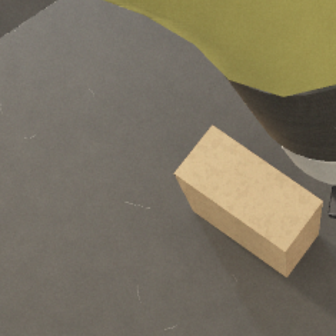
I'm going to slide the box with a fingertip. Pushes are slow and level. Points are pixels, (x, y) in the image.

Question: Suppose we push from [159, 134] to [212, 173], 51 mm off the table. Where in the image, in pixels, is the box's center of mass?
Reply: [252, 206]

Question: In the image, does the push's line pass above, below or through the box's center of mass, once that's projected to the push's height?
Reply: Through it

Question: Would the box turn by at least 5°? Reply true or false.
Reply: false
